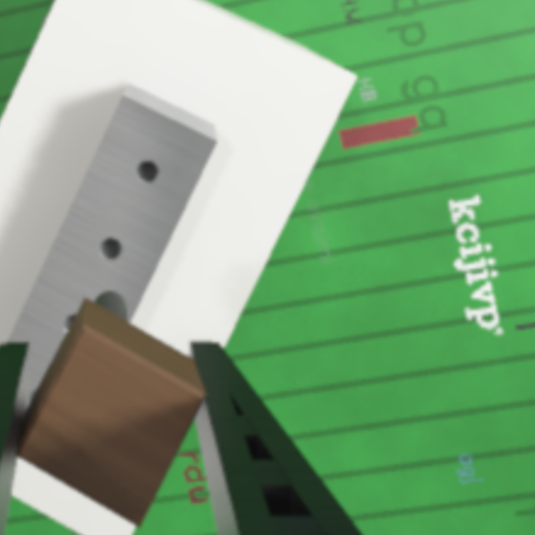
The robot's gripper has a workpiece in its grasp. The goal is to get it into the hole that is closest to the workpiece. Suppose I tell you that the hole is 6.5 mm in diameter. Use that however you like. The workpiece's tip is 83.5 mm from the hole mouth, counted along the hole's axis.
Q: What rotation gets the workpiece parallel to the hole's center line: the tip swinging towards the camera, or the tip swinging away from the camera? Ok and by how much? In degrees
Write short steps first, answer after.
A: If it were straight, the workpiece would be seen about 28° from end-on
It's seen about 21° from end-on
Its back end leans 28 - 21 = 7° towards the camera, so its tip points away from the camera
=> 7° towards
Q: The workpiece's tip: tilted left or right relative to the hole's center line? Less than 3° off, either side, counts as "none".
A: left
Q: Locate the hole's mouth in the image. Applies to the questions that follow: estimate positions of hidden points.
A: [147, 171]
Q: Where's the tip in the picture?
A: [109, 306]
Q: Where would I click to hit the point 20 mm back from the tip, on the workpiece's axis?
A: [110, 361]
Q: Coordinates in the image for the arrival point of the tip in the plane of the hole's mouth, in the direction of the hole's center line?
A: [140, 168]
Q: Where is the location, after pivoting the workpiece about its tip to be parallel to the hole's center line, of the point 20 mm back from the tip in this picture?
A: [94, 376]
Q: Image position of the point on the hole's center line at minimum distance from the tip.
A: [121, 312]
